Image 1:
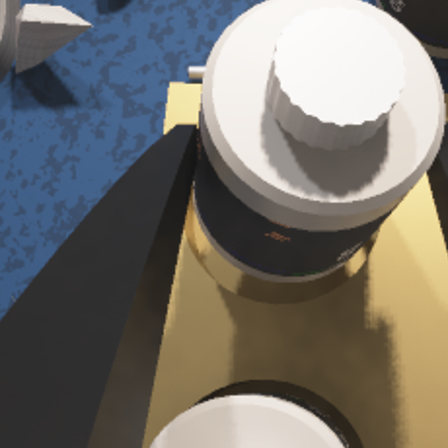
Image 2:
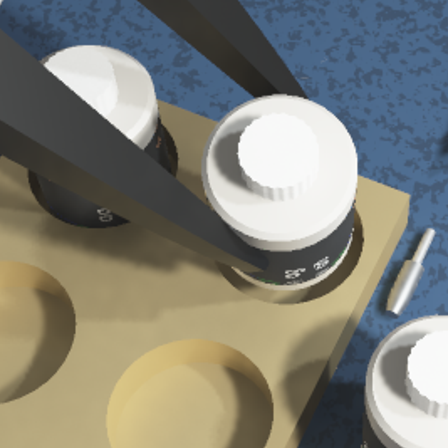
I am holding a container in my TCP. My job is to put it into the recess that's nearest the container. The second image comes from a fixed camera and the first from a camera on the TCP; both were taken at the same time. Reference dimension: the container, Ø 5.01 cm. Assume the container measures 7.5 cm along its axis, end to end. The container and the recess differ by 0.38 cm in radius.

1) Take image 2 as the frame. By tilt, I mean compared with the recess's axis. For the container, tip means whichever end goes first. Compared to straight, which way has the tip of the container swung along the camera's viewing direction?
Away from the camera
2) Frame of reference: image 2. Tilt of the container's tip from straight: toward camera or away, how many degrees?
Away, 13°
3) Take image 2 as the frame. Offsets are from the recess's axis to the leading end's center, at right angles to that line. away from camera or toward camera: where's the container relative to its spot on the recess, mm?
toward camera, 1.5 mm
